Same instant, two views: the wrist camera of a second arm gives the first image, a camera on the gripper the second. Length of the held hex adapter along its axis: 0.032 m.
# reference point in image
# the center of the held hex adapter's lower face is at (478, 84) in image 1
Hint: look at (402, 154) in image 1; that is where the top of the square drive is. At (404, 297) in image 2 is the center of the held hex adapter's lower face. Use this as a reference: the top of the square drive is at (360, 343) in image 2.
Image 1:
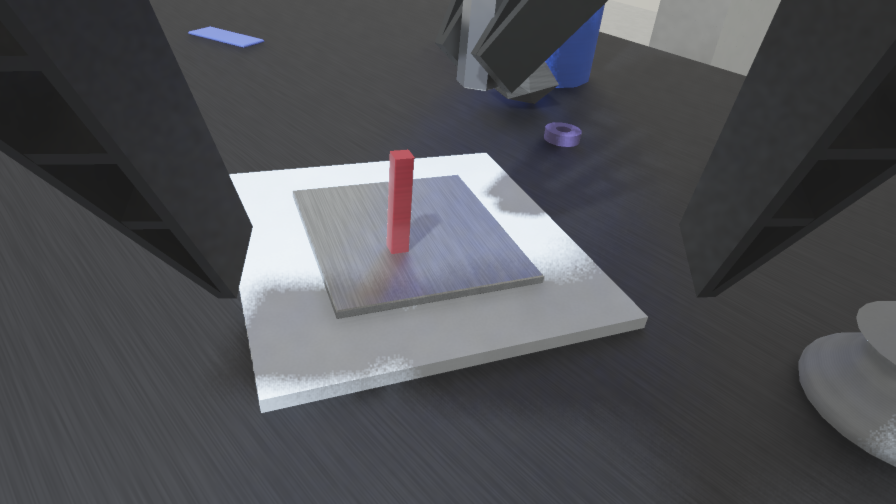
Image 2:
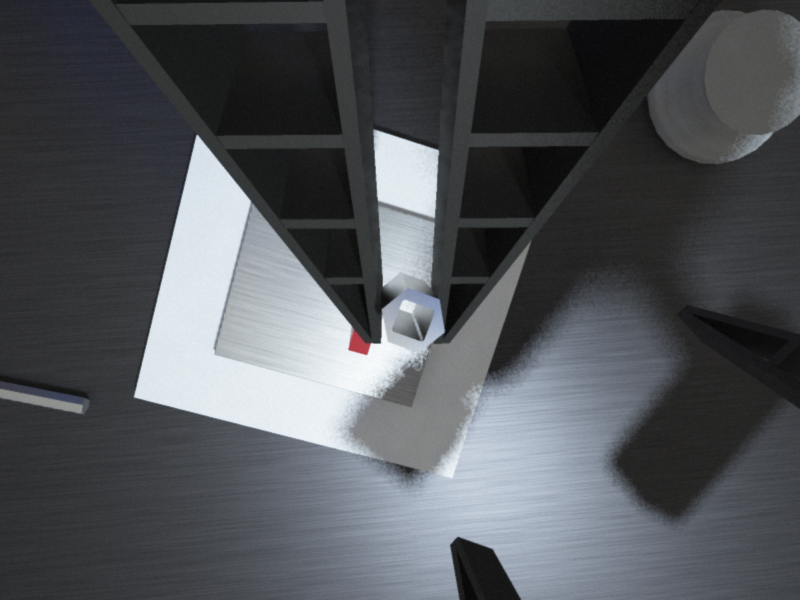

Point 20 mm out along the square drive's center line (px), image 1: (405, 92)
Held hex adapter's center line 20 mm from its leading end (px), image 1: (485, 13)
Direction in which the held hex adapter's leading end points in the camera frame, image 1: [-0.08, 0.85, 0.53]
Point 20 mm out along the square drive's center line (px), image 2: (359, 361)
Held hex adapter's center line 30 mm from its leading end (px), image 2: (412, 319)
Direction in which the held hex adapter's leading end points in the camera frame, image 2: [-0.04, -0.15, 0.99]
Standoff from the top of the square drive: 23.9 mm
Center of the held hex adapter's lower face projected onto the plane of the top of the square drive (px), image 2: (399, 285)
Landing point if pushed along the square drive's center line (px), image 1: (469, 157)
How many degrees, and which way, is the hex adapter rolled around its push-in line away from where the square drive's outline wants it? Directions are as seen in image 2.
4° clockwise.
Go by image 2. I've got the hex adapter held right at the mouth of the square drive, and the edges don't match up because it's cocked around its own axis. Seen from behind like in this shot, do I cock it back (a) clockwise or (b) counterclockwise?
b
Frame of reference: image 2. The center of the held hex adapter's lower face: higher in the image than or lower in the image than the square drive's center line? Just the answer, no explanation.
Higher
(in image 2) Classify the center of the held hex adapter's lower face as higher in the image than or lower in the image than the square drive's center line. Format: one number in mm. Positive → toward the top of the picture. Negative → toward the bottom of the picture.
17.9
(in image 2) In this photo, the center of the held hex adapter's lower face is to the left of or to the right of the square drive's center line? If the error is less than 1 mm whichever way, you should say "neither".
Right
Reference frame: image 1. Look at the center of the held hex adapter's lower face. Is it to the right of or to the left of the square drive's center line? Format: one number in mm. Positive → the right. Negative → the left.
21.4
